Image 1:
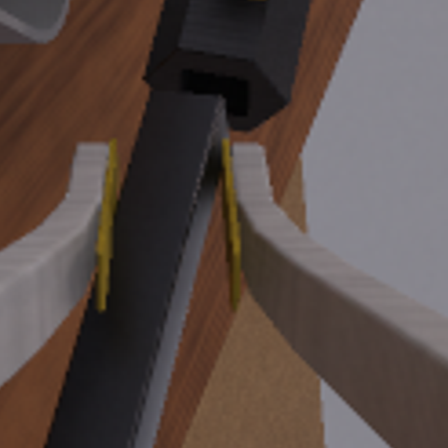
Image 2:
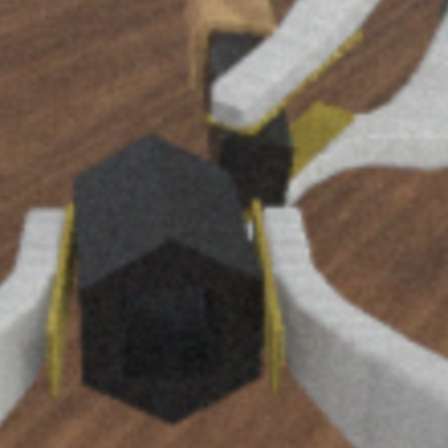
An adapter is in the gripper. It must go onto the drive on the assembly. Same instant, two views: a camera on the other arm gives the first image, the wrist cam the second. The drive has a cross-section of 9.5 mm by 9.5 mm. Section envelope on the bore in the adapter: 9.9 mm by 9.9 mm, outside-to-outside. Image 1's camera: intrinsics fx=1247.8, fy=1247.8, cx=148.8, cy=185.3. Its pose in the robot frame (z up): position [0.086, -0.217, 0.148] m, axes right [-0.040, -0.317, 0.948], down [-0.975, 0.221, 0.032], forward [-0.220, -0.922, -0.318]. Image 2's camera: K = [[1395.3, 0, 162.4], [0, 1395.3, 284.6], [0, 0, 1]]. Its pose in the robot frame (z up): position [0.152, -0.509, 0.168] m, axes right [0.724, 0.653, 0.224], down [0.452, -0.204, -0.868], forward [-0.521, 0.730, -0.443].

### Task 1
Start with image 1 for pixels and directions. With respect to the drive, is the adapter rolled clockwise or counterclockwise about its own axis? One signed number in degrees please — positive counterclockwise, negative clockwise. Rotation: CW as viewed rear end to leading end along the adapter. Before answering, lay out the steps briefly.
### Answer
Across its leading end, its midline runs from [146, 82] to [284, 105]
Matched to the drive, that would run from [147, 87] to [284, 100]
So it's rolled about 7° counterclockwise
Answer: 7
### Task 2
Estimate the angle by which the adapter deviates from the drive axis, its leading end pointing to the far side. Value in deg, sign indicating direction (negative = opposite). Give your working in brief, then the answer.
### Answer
Leading end at [214, 93]
10 mm back along its center line: [228, 37]
If it were straight, that would be at [228, 40]
The difference has a component of 3.1 px to the near side
At about 4.39 px/mm, that's 3.1 / 4.39 = 0.7 mm
Its rear end leans asin(0.7 / 10) = 4° that way, so its leading end points to the far side
Answer: 4
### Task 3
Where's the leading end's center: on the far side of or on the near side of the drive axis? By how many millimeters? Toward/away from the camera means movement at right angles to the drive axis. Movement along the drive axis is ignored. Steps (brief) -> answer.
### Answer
Image 1: leading end at [214, 93], drive at [190, 116]
Image 2: leading end at [152, 215], drive at [253, 176]
Let g be the gap along the axis, d the offset away from image 1's camera, and s the offset to the right in image 1
s ≈ 2.4 mm
In image 1 it looks 4.0 mm out along the axis: 0.81 g - 0.58 d + 0.01 s = 4.0
In image 2 it looks -12.8 mm across the axis (right is positive): -1.0 d + 0.04 s = -12.8
Solving: g = 14.1 mm, d = 12.9 mm
Answer: 12.9 mm to the far side
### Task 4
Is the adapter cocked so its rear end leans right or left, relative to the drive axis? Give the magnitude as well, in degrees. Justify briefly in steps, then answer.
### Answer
Leading end at [214, 93]
10 mm back along its center line: [228, 37]
If it were straight, that would be at [228, 40]
The difference has a component of 1.2 px left
At about 6.84 px/mm, that's 1.2 / 6.84 = 0.2 mm
Its rear end leans asin(0.2 / 10) = 1° that way, so its leading end points right
Answer: 1° left
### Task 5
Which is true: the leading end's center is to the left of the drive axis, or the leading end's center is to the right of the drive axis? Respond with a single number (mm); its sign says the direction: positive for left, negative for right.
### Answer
-2.4
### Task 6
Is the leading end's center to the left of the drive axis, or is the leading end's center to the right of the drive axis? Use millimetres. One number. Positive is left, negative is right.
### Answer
-2.4
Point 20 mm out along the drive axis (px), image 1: [221, 1]
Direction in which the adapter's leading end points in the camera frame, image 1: [-0.22, 0.85, -0.47]
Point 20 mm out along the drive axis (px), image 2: [264, 238]
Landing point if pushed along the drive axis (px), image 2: [152, 172]
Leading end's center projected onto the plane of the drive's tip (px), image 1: [193, 174]
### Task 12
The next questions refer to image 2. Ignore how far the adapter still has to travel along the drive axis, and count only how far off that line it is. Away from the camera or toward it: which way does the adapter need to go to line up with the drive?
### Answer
away
